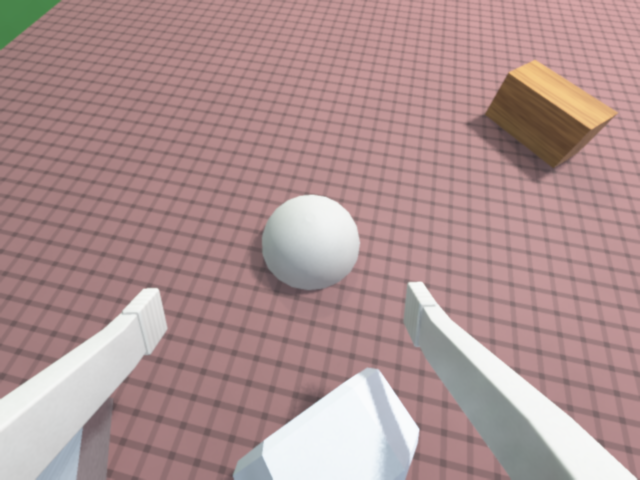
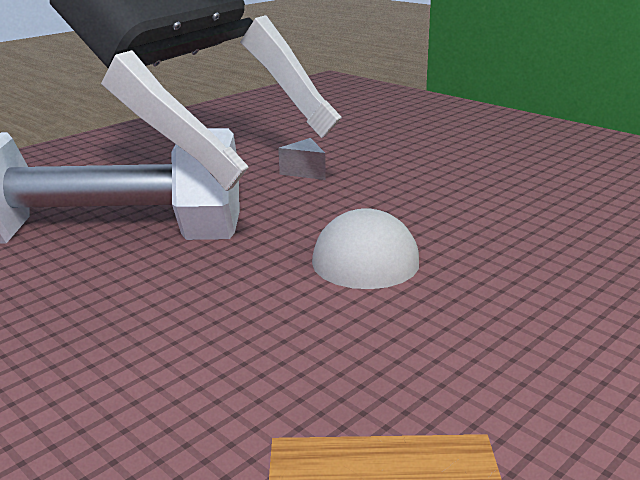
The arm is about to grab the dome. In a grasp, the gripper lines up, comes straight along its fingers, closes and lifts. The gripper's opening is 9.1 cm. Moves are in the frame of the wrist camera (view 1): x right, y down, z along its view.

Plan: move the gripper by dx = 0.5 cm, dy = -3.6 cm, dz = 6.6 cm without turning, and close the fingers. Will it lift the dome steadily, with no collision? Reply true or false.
true

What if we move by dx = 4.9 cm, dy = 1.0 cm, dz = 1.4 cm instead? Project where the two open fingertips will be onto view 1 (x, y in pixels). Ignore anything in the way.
(298, 326) and (511, 320)

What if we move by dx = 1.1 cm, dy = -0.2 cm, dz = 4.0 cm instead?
(224, 288) and (404, 284)

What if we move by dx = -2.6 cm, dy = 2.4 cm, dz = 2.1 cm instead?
(129, 354) and (335, 347)

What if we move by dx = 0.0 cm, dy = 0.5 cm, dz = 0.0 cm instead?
(163, 323) and (404, 317)
